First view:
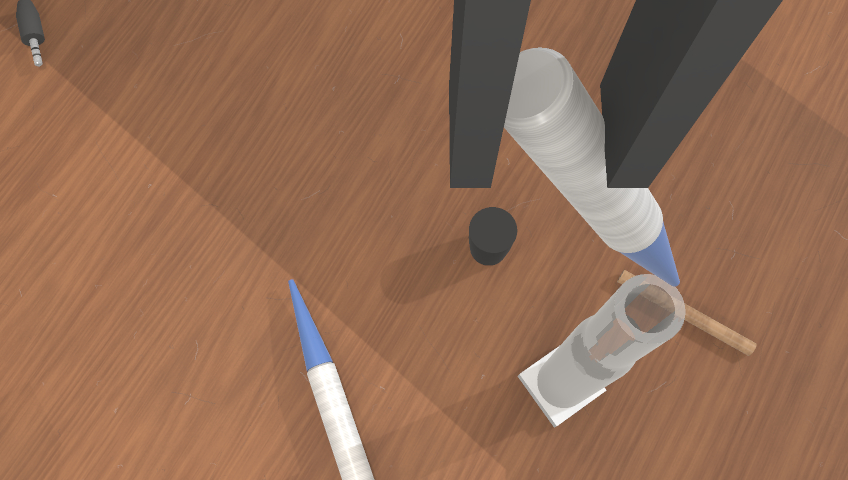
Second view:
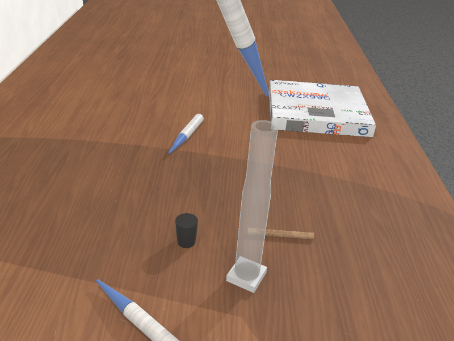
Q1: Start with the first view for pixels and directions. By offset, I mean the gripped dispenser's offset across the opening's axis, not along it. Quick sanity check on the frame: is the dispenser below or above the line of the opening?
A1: Above

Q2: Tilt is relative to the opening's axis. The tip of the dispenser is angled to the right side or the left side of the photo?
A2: It is angled to the right side.

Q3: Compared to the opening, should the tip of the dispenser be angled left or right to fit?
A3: Left.

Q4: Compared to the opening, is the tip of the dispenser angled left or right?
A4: Right.

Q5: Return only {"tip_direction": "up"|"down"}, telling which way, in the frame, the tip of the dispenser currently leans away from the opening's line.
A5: {"tip_direction": "down"}

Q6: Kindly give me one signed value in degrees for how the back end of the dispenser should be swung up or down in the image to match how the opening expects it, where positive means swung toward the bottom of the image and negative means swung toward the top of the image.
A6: +3°

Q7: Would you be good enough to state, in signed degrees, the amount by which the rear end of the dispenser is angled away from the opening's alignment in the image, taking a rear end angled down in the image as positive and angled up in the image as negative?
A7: -3°
